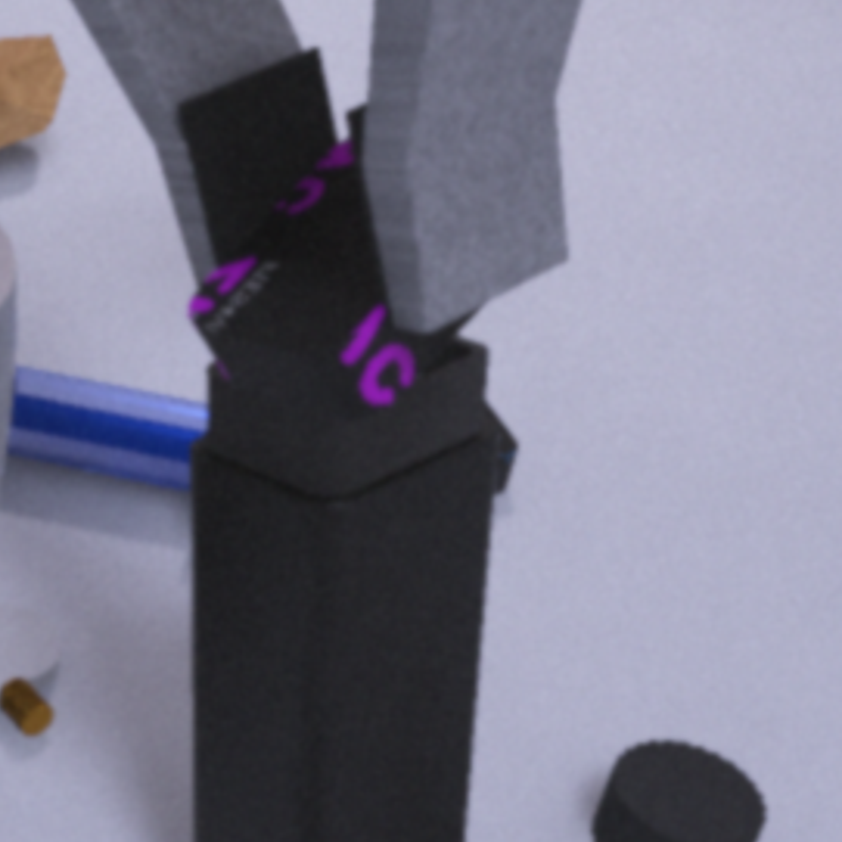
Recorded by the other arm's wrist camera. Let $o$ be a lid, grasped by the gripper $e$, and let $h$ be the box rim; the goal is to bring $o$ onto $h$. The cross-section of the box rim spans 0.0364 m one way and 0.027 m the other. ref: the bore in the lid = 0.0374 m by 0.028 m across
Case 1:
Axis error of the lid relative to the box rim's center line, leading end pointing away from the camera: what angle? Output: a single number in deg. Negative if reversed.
17

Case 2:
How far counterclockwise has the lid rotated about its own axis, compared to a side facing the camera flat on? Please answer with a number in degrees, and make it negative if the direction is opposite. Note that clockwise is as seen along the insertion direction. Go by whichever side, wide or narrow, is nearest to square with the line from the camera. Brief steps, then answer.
Across its leading end, its midline runs from (285, 406) to (486, 192)
Square to the camera, that would run from (250, 375) to (531, 216)
So it's rolled about 30° counterclockwise
Answer: 30

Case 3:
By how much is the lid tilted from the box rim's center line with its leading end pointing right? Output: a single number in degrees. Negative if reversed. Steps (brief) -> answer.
Leading end at (388, 297)
10 mm back along its center line: (356, 240)
If it were straight, that would be at (391, 223)
The difference has a component of 34.7 px left
At about 7.92 px/mm, that's 34.7 / 7.92 = 4.4 mm
Its back end leans asin(4.4 / 10) = 26° that way, so its leading end points right
Answer: 26

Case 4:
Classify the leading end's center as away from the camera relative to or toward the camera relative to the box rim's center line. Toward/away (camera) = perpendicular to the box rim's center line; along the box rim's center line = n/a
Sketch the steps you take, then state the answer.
Leading end at (388, 297), box rim at (348, 358)
Gap along the axis ≈ 17.4 mm
Pushed straight on, it lands at (382, 419)
Its miss has a component of 59.4 px toward the camera
Scale that way ≈ 2.81 px/mm
Offset = 59.4 / 2.81 = 21.1 mm
Answer: toward

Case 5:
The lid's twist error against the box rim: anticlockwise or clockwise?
The twist error is clockwise.

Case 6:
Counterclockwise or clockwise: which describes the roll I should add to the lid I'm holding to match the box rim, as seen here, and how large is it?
Counterclockwise, 5°.
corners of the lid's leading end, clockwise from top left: (404, 180), (578, 206), (368, 433), (211, 382)
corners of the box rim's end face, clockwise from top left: (194, 368), (361, 304), (501, 349), (332, 422)
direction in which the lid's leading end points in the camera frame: [0.51, 0.65, 0.56]
